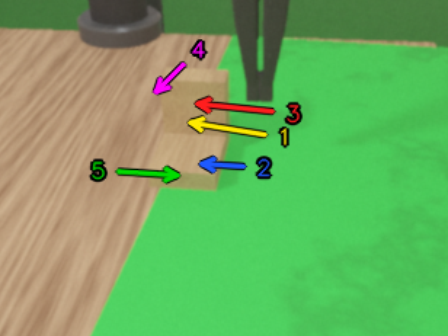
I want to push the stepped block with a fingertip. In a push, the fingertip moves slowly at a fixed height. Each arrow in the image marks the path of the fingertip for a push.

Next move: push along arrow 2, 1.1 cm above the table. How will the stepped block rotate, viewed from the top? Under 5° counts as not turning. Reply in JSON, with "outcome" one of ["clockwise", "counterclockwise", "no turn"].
{"outcome": "clockwise"}
